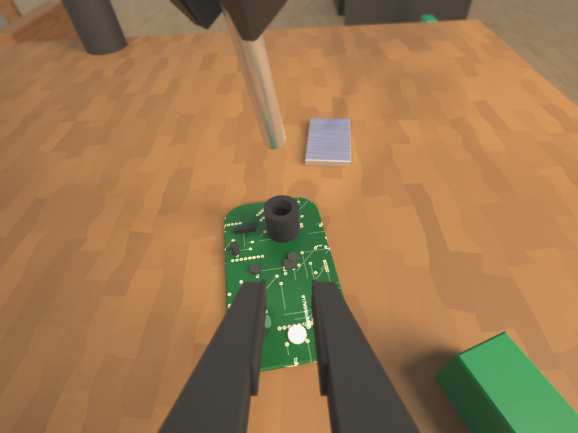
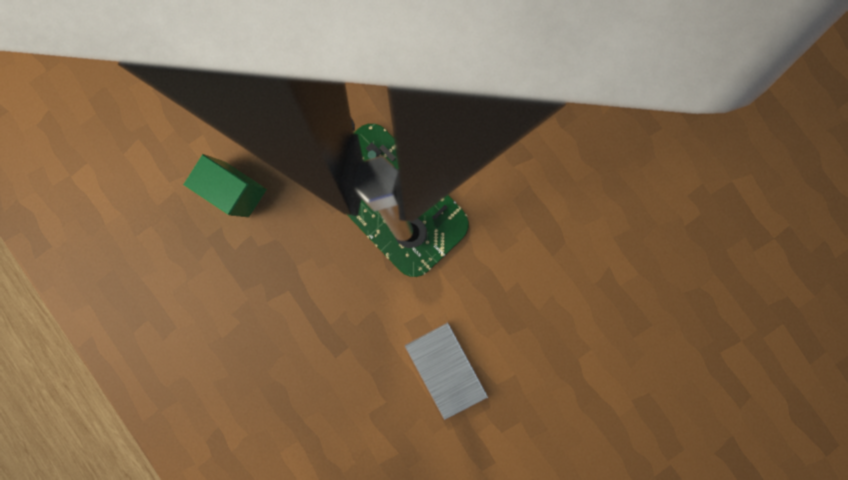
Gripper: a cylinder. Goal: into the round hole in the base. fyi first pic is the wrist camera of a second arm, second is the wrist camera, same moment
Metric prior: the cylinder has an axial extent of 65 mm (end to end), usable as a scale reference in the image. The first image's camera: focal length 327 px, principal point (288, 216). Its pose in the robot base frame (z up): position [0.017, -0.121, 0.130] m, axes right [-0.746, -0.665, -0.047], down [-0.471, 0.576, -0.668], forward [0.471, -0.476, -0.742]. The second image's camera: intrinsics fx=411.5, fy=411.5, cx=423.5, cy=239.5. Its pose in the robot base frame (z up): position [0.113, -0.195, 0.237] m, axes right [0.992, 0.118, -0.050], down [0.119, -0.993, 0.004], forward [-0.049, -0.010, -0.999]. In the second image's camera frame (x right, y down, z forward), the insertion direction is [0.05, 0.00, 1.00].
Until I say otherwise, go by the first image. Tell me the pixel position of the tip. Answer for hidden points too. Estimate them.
(274, 141)
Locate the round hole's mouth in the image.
(281, 207)
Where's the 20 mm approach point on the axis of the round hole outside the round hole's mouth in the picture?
(278, 175)
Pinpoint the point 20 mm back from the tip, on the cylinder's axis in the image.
(263, 100)
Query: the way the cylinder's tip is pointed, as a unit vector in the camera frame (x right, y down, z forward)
[0.15, 0.50, 0.85]
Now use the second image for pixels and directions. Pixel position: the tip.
(403, 231)
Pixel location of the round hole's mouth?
(410, 232)
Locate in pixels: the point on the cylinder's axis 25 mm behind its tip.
(394, 215)
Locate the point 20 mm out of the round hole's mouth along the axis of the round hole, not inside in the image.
(406, 231)
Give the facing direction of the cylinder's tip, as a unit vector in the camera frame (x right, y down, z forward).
[0.08, 0.22, 0.97]
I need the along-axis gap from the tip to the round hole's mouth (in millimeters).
36.9
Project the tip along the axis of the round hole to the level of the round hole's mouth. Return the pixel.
(410, 232)
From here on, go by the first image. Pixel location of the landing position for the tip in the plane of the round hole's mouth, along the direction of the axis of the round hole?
(281, 207)
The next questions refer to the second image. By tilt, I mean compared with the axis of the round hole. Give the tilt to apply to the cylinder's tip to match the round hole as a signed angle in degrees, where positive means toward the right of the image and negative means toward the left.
-2°
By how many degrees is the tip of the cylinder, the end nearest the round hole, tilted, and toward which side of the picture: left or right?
2° to the right
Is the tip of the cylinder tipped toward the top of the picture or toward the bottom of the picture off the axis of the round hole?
down
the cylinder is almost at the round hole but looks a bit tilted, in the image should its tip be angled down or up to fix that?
its tip should be angled up.
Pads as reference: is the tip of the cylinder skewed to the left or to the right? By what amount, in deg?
3° right
